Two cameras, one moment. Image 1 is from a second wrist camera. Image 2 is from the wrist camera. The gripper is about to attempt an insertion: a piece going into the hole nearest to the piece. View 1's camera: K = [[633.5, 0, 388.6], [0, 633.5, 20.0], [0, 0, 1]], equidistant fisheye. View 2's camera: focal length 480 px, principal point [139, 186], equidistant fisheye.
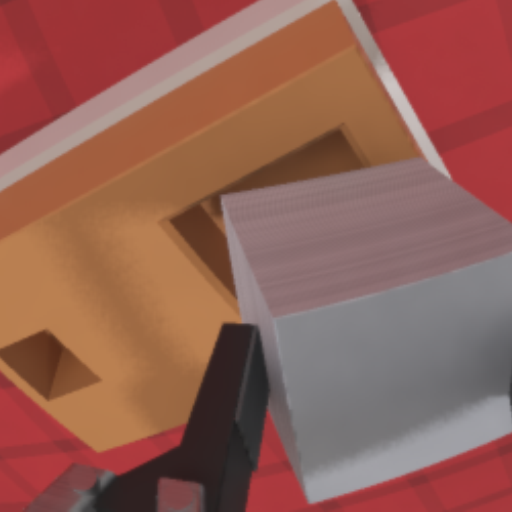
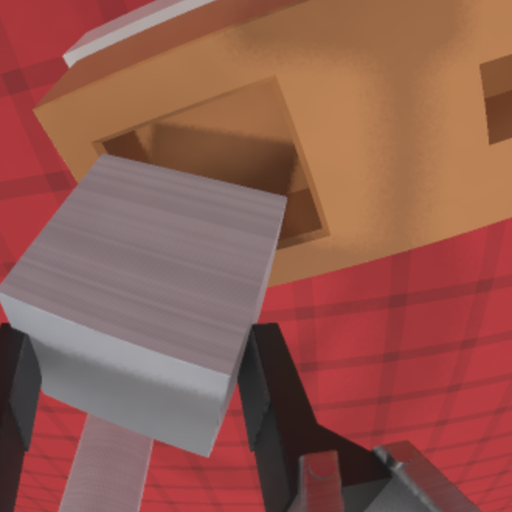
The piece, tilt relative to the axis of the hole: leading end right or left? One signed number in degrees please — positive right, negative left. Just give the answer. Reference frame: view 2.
12
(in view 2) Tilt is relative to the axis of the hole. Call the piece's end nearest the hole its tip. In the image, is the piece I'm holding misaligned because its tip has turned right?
Yes
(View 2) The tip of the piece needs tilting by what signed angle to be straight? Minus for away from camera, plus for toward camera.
-7°
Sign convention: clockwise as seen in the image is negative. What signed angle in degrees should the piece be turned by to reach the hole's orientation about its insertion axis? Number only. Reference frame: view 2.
27
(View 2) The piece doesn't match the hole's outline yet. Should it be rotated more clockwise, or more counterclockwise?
It should be rotated more counterclockwise.
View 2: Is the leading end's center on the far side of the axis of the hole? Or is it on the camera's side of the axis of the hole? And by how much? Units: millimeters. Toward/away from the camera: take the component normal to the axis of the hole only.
far side, 6.9 mm
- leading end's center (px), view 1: [332, 265]
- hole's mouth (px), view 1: [303, 251]
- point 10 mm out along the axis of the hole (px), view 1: [306, 274]
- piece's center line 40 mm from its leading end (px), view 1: [402, 363]
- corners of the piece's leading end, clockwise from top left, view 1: [220, 194], [419, 156], [424, 317], [250, 363]
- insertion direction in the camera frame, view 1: [-0.19, -0.28, 0.94]
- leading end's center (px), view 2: [188, 240]
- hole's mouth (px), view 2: [216, 190]
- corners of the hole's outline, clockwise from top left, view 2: [99, 145], [270, 84], [323, 232], [173, 271]
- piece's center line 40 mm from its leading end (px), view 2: [128, 360]
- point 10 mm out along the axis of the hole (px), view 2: [214, 211]
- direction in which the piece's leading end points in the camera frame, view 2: [0.40, -0.61, 0.68]
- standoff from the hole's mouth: 15.6 mm
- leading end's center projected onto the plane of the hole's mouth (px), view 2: [194, 206]
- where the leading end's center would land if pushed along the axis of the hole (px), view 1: [325, 228]
